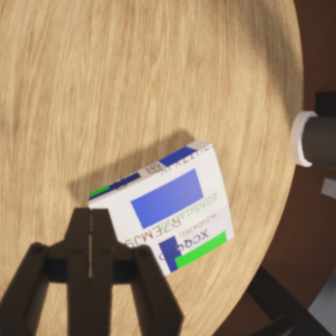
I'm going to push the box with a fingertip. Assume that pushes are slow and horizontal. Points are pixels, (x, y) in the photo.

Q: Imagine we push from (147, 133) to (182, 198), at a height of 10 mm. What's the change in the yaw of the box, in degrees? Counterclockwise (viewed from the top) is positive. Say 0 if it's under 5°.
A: -23

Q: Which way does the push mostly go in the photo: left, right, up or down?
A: down
